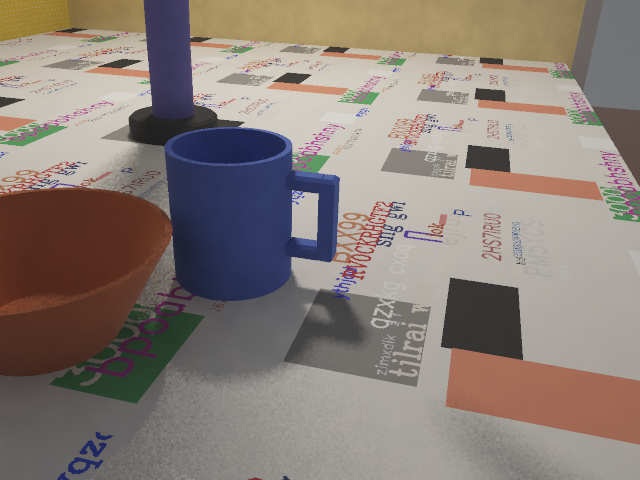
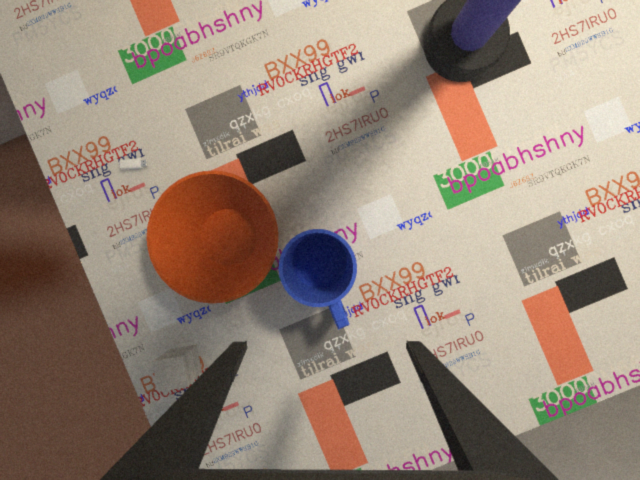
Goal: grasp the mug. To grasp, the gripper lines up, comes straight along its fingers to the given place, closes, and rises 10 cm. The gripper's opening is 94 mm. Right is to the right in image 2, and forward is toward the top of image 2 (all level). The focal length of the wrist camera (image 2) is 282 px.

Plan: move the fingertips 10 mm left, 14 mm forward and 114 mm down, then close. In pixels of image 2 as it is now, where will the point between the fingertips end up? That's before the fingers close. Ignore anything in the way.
(315, 287)

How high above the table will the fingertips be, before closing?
55 mm

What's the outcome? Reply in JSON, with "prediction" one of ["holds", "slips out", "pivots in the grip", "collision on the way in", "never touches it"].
{"prediction": "holds"}
